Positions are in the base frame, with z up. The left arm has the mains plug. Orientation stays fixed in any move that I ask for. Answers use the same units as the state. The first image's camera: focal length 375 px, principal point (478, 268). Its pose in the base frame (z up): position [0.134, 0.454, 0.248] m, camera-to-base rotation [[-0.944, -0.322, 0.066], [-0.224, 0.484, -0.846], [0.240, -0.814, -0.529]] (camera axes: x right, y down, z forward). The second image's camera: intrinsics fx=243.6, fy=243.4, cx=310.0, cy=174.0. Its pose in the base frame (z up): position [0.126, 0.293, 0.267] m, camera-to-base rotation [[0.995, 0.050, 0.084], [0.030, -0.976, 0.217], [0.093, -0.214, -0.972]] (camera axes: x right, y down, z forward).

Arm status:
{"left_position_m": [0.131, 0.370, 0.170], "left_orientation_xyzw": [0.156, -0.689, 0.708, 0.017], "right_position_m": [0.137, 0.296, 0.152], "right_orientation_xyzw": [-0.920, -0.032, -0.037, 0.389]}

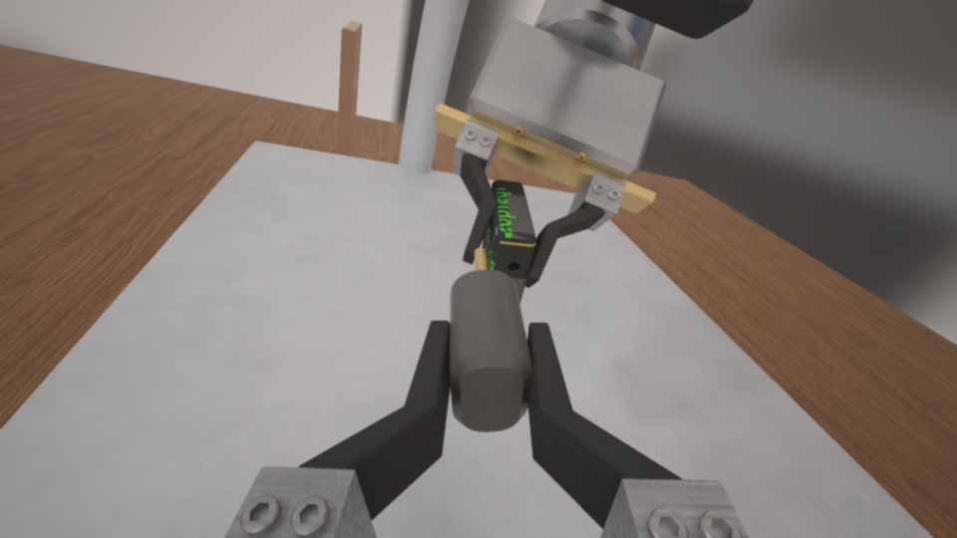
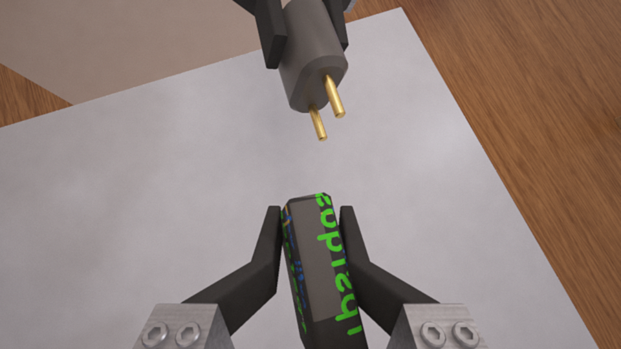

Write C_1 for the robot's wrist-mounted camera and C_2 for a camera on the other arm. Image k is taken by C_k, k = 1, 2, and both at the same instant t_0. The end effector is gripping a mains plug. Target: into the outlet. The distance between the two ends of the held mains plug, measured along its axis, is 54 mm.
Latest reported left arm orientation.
[0.156, -0.689, 0.708, 0.017]

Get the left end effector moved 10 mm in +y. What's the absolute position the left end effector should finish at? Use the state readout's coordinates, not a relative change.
[0.131, 0.380, 0.170]
